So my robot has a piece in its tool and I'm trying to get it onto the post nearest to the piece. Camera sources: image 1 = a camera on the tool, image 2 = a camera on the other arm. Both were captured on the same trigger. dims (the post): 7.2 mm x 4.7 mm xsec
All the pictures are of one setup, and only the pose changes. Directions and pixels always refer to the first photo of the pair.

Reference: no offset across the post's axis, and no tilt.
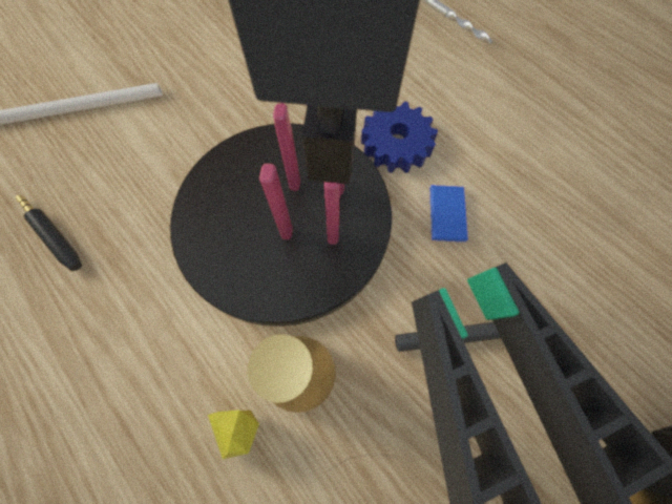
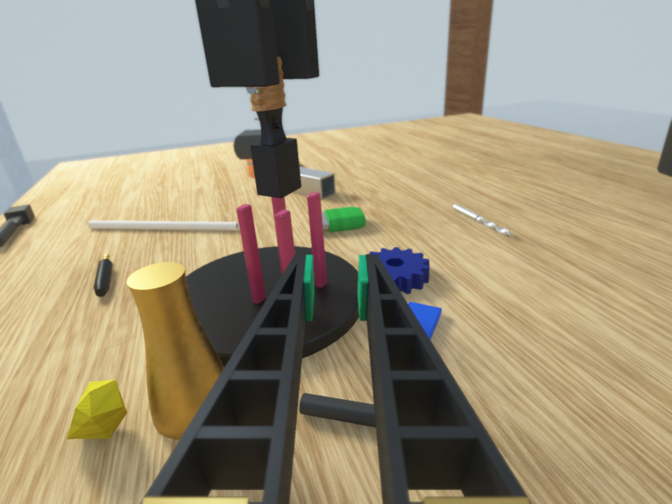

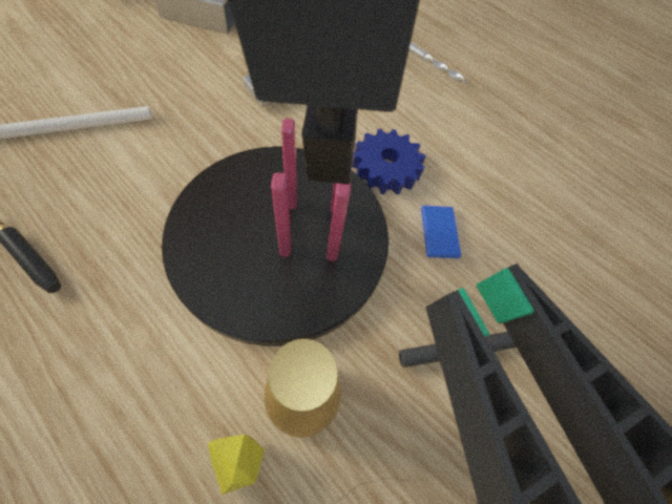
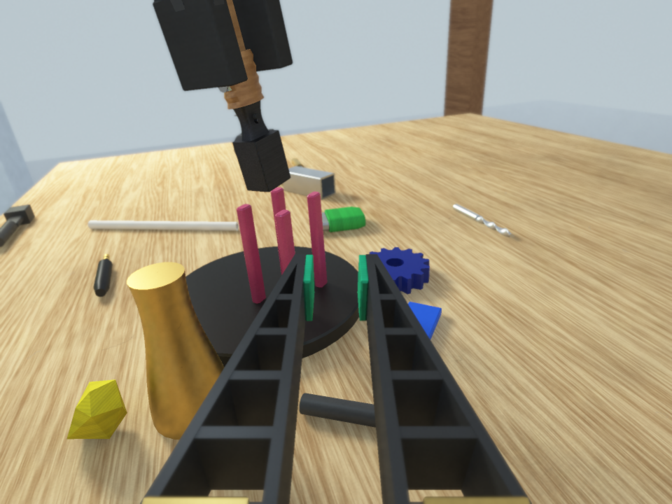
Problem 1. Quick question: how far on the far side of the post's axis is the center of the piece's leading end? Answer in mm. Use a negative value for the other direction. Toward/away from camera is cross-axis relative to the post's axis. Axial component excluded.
-0.5
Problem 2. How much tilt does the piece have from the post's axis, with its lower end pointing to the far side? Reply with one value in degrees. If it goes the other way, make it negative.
7
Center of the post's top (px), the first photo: (343,186)
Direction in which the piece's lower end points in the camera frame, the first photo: [0.00, 0.34, 0.94]
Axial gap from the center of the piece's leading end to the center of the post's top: 12.1 mm
